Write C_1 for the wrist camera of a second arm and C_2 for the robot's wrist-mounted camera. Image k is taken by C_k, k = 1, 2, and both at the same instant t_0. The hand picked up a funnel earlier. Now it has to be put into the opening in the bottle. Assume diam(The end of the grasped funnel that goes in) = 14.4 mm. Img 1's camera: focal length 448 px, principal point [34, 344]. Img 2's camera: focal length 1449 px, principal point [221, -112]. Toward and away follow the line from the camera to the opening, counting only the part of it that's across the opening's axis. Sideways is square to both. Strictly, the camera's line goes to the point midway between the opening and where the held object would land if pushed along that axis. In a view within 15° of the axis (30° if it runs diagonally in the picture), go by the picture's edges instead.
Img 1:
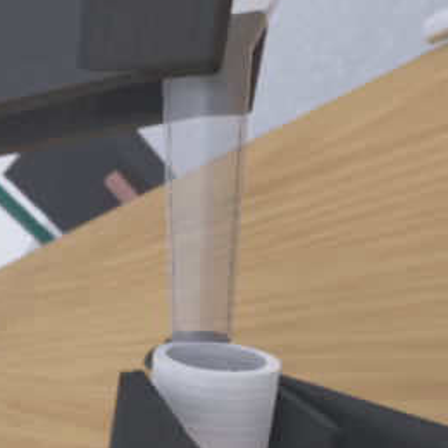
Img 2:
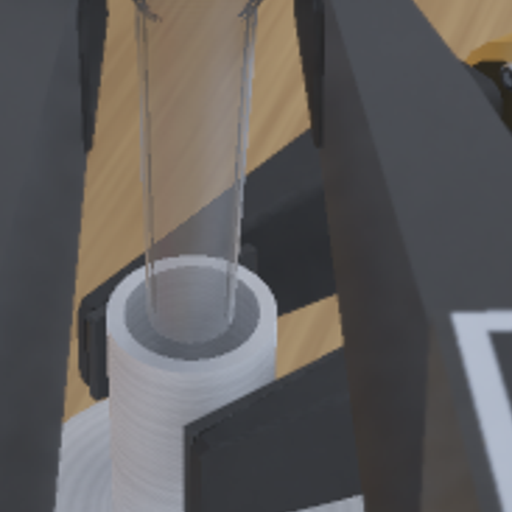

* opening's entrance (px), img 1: [214, 356]
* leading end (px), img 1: [200, 340]
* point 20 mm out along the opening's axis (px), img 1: [226, 252]
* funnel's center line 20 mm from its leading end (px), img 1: [202, 237]
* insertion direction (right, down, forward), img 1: [0.00, 0.96, 0.27]
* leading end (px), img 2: [190, 310]
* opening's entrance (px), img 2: [191, 311]
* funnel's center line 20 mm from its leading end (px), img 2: [192, 194]
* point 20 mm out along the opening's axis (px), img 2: [191, 190]
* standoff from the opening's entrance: 2.8 mm
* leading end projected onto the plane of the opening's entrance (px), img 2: [190, 326]
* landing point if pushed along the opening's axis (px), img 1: [199, 353]
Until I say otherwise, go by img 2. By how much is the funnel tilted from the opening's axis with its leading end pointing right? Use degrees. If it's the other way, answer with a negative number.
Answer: -1
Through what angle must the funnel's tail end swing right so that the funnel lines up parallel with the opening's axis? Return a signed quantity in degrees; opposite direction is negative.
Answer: -1
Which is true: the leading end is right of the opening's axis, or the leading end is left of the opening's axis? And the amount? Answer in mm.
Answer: 0.2 mm left
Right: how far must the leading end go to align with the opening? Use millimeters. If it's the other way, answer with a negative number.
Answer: 0.2
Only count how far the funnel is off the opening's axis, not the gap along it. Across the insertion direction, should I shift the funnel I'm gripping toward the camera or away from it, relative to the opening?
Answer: I should shift it away from the camera.
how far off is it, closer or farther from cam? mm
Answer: closer, 3.0 mm
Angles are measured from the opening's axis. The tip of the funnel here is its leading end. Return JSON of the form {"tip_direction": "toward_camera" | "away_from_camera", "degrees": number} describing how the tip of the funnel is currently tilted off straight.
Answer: {"tip_direction": "away_from_camera", "degrees": 4}
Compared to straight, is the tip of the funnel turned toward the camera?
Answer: No
